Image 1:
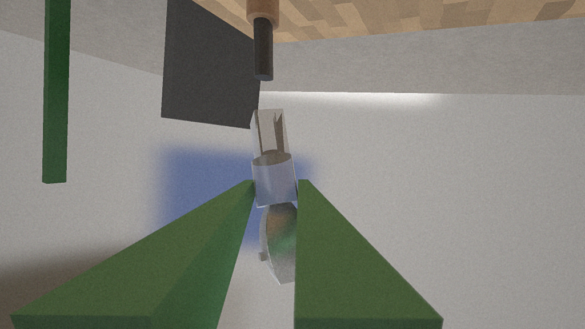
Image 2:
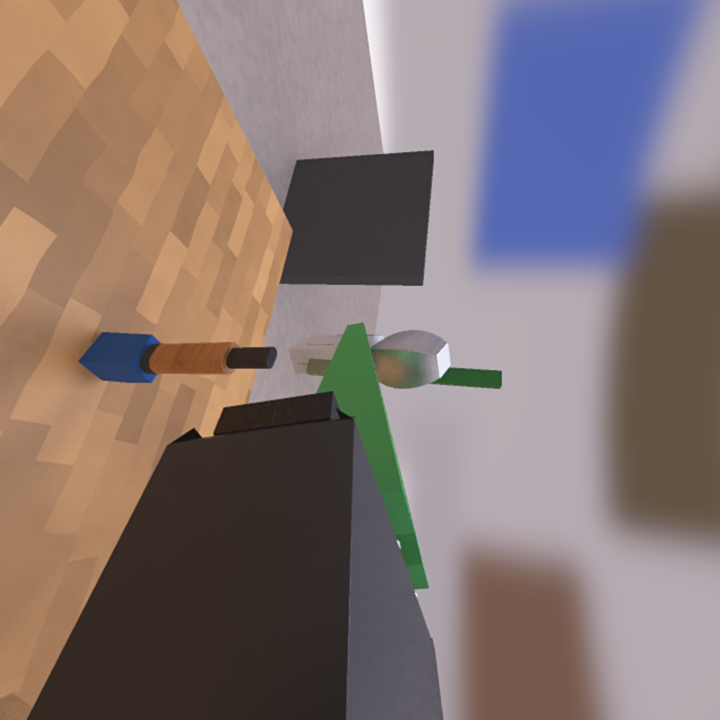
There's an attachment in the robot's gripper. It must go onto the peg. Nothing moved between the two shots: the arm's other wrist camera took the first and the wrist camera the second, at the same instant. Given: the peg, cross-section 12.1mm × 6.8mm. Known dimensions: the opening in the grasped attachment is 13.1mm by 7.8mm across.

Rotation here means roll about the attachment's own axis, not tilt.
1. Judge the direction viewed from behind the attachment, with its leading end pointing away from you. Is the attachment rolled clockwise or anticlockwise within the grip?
clockwise

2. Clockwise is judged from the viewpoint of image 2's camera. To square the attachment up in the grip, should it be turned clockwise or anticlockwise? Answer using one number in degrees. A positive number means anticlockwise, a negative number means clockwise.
16
